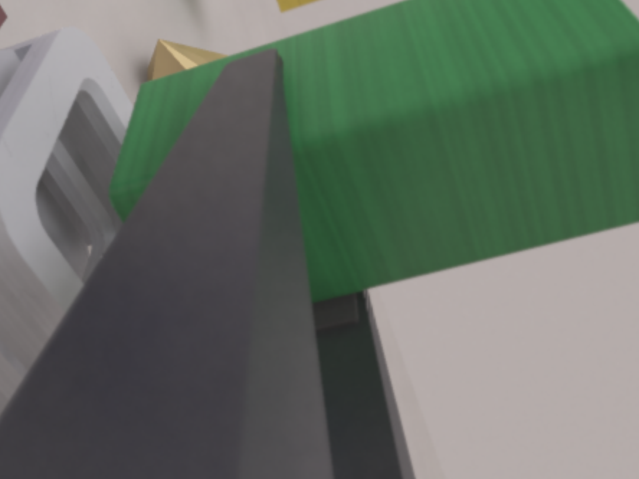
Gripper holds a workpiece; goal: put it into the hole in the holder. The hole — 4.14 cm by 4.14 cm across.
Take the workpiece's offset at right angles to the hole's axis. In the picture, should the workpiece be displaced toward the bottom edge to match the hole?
No
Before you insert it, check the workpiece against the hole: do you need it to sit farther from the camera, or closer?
Farther
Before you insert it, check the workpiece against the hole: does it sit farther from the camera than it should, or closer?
Closer
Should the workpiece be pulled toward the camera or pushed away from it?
pushed
